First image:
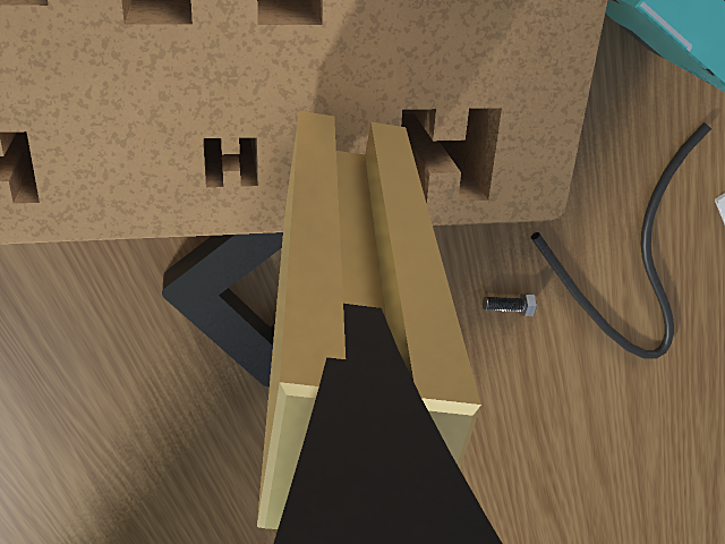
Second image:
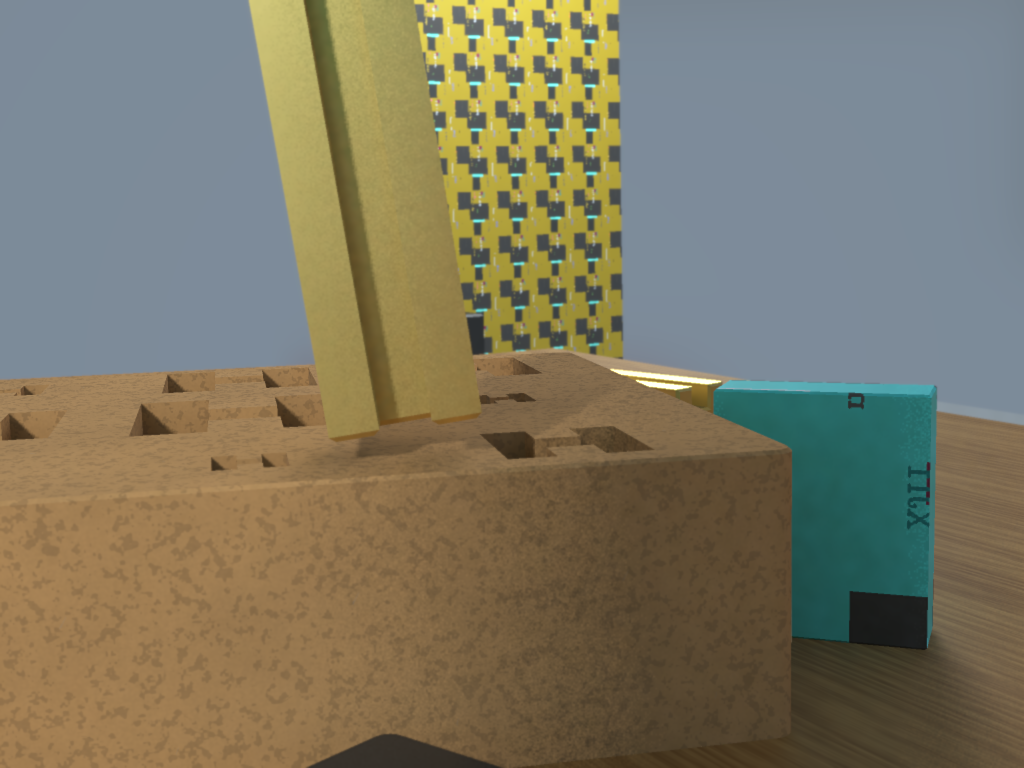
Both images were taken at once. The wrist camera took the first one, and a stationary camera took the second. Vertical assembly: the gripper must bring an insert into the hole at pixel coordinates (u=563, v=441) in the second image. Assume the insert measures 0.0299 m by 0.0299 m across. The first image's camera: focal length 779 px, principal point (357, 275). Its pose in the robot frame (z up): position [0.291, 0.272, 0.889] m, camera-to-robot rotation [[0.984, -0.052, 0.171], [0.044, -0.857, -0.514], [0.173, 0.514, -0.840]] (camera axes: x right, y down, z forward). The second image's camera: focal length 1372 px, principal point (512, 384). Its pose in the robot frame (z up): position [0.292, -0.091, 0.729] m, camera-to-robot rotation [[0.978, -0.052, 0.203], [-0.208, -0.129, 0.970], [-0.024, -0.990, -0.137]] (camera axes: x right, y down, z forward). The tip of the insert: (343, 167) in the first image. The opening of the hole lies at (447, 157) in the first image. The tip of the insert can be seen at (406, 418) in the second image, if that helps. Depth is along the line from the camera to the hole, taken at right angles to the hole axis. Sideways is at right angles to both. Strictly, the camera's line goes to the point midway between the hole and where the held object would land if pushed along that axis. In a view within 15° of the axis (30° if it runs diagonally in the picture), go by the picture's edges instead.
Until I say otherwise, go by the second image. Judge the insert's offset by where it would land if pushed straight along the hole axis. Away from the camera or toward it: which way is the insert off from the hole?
toward
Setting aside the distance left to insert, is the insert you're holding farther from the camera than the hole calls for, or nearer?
Nearer
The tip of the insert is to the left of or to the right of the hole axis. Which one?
Left
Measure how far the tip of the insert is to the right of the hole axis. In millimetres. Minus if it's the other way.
-32.3
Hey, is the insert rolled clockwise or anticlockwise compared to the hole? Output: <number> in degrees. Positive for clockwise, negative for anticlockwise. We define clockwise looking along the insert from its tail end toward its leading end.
7
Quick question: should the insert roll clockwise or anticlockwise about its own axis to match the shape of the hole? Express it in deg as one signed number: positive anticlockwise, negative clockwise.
7
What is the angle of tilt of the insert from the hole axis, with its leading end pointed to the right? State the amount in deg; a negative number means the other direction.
8
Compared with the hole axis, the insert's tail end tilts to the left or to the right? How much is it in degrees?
Left, 8°
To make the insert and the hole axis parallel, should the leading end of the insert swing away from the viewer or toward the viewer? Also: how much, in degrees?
Toward, 1°
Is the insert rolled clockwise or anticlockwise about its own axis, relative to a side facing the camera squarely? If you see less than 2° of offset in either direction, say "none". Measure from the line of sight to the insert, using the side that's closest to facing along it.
none
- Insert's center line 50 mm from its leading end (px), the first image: (349, 251)
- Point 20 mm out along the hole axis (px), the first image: (466, 184)
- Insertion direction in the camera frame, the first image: [-0.17, -0.51, 0.84]
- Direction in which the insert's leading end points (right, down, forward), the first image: [-0.04, -0.51, 0.86]
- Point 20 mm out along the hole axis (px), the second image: (561, 346)
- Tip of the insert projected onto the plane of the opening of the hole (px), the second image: (407, 450)
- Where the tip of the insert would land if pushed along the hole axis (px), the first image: (340, 158)
